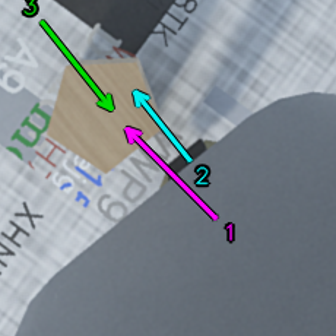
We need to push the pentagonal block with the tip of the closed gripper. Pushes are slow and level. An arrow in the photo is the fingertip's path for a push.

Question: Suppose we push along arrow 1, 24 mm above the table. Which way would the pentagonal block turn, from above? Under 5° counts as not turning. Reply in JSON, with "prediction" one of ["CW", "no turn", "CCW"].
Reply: {"prediction": "no turn"}
